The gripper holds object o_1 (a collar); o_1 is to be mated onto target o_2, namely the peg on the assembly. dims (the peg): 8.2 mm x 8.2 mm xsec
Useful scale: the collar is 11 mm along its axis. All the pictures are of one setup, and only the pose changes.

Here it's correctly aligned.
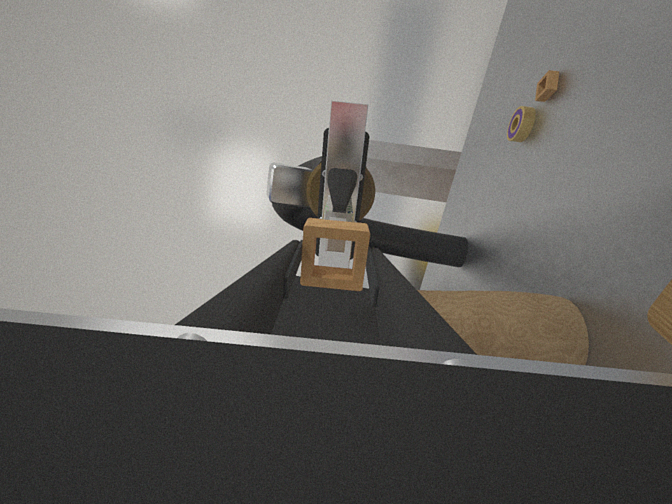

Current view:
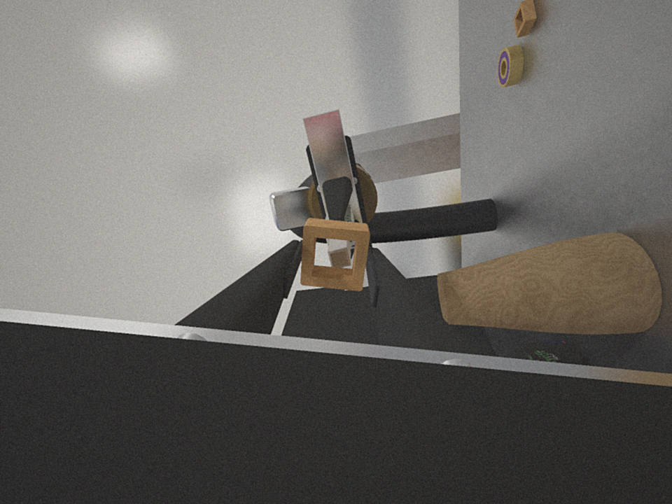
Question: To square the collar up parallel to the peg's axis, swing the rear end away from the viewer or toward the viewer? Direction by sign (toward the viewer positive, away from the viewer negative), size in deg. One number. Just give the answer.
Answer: 0
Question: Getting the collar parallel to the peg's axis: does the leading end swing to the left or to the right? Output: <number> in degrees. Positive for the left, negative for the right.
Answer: 0
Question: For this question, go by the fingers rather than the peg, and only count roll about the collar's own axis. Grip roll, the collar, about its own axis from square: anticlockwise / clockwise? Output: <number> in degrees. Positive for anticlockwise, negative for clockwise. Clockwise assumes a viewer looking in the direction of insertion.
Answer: 0
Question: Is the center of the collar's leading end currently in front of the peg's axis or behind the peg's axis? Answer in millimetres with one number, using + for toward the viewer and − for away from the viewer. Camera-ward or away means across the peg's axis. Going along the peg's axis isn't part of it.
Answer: +5.5

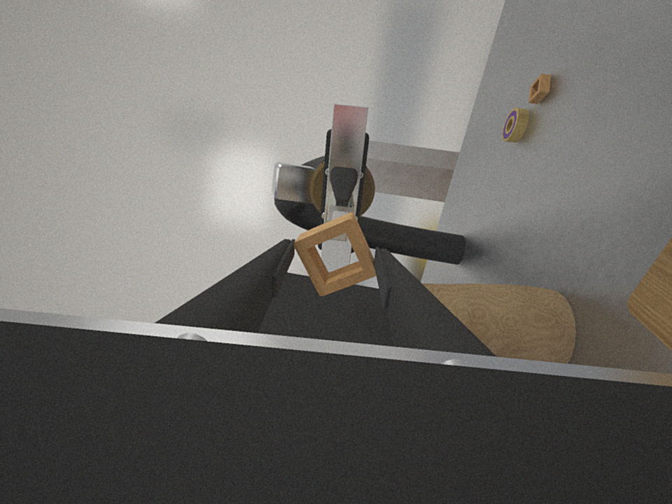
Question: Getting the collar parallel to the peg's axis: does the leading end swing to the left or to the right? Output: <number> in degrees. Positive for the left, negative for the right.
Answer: +4
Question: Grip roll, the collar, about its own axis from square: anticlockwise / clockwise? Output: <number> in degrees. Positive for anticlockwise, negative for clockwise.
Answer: +30
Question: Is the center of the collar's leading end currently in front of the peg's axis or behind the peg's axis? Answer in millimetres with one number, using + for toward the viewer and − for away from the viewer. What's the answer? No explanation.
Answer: 0.0

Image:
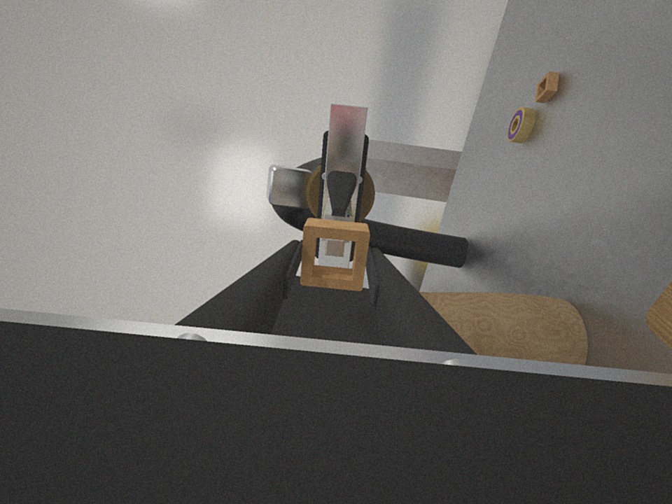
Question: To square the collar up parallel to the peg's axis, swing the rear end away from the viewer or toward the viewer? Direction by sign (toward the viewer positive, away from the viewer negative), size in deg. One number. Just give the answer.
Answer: 0
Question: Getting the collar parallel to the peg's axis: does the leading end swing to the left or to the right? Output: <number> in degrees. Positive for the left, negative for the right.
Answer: 0
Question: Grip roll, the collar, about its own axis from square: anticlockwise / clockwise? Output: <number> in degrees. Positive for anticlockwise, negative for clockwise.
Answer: 0
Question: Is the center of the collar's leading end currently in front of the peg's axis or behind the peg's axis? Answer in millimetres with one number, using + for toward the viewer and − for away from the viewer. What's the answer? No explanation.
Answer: +2.0

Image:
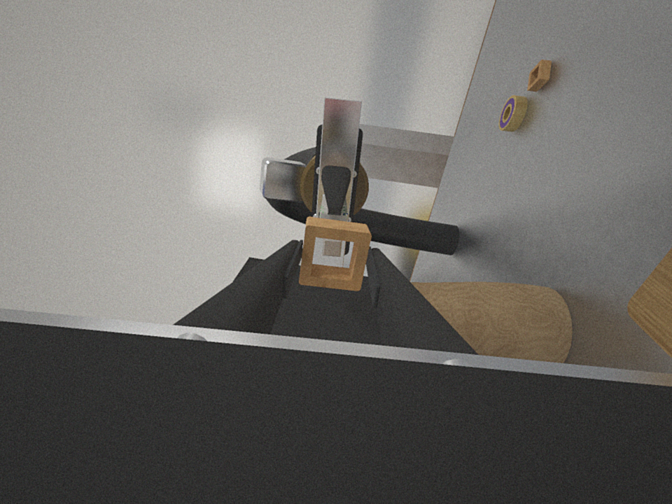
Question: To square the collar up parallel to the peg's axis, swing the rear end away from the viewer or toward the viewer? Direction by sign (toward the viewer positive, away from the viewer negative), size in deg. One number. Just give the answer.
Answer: -1
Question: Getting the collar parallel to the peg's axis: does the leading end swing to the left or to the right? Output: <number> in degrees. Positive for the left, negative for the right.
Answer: -3
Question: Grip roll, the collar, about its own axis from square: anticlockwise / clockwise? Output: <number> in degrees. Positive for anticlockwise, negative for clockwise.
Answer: -3
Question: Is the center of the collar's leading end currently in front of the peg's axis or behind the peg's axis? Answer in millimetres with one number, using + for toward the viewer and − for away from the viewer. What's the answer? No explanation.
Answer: +3.7

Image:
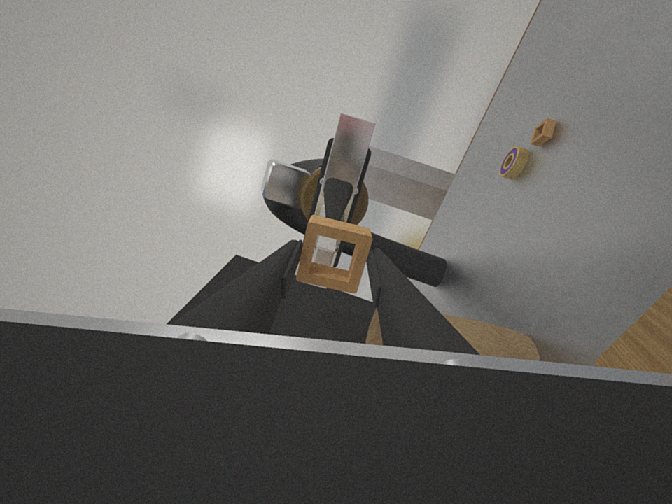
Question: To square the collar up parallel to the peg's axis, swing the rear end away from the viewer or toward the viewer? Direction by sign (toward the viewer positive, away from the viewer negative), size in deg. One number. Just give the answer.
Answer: 0
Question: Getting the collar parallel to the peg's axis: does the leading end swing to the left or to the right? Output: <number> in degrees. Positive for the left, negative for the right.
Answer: 0
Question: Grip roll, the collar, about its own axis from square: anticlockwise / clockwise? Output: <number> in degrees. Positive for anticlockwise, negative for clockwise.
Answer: -8
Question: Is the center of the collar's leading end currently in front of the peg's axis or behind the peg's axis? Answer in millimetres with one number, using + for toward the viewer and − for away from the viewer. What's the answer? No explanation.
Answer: +7.7

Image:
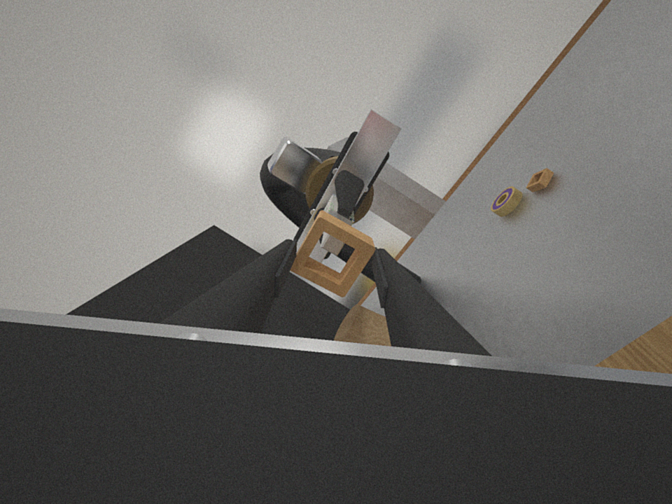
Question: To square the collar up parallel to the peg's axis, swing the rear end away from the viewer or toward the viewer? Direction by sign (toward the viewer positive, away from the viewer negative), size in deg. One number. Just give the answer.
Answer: 0
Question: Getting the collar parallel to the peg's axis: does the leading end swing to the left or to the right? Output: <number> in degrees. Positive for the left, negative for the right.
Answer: 0
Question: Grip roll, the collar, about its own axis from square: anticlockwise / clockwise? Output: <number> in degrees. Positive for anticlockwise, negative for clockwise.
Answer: -24
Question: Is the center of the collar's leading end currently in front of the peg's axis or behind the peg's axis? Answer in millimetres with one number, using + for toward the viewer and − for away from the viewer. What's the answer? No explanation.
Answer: +1.6

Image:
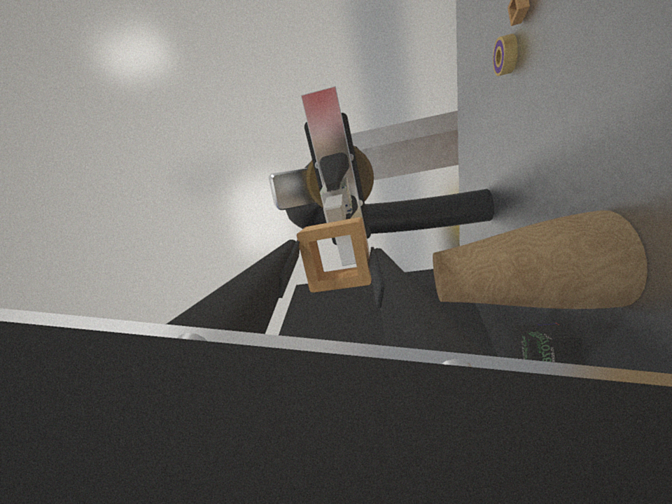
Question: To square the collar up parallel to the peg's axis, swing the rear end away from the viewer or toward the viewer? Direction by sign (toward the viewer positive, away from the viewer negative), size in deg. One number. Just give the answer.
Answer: -4
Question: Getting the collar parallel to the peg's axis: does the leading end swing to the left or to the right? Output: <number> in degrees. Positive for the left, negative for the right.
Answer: +8
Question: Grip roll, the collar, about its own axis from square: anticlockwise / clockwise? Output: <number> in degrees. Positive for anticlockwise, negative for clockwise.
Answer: +18
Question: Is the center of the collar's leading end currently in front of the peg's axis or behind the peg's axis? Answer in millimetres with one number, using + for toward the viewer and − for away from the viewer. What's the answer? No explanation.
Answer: -9.7
